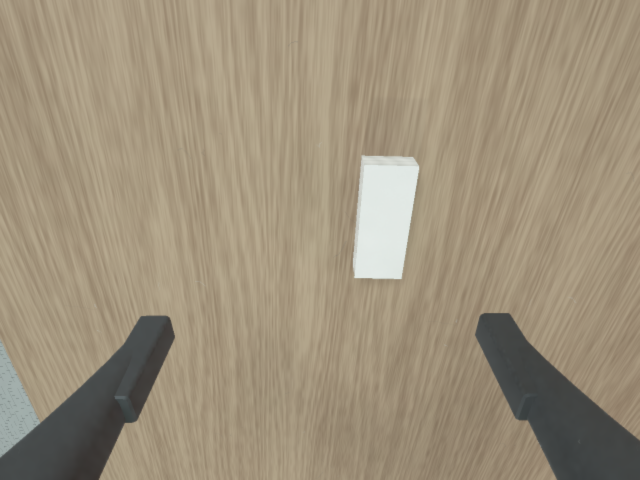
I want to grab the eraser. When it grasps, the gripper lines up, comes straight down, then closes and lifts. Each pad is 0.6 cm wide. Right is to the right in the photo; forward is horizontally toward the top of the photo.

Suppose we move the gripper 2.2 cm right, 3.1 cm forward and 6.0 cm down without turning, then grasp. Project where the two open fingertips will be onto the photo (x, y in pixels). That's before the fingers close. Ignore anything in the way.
[266, 161] and [496, 158]

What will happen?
It's held firmly, and lifts cleanly.

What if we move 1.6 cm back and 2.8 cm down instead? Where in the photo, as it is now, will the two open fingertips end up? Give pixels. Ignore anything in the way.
[205, 308] and [442, 306]
